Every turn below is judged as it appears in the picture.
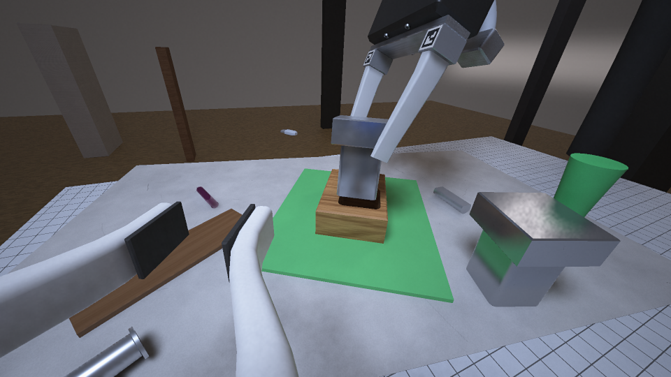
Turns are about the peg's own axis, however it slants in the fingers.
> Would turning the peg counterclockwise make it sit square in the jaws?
yes
